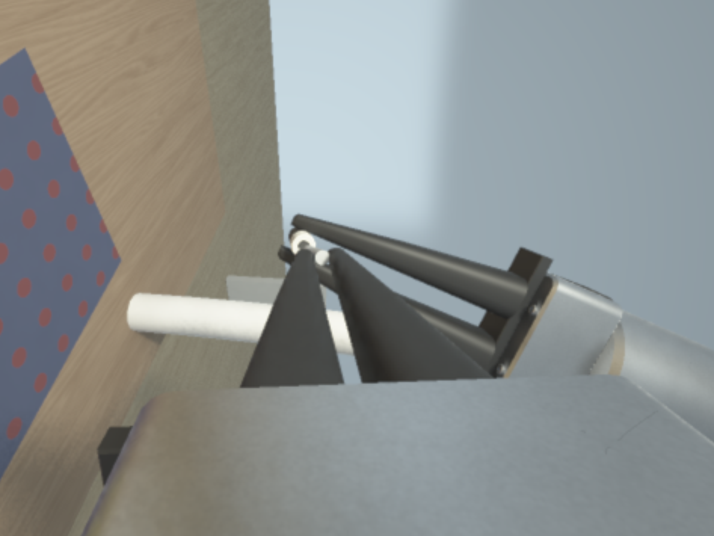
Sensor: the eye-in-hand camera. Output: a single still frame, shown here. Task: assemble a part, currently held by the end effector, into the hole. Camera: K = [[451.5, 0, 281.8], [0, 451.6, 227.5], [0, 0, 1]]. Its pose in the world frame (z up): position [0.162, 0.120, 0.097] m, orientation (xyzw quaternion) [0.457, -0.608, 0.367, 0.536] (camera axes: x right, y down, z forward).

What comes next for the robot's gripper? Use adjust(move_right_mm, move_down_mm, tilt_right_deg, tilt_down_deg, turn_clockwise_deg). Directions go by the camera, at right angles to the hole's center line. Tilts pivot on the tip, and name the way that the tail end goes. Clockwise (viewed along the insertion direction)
adjust(-1.3, -0.2, -5, 7, 0)
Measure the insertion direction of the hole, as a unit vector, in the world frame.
[-0.15, -0.97, -0.21]
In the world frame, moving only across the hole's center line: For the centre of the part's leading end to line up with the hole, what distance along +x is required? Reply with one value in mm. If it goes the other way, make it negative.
0.2
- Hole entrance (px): (303,246)
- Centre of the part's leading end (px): (308,251)
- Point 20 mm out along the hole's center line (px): (308,255)
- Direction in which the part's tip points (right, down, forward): [-0.13, -0.04, 0.99]
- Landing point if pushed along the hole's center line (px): (306,246)
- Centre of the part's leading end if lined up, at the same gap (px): (305,250)
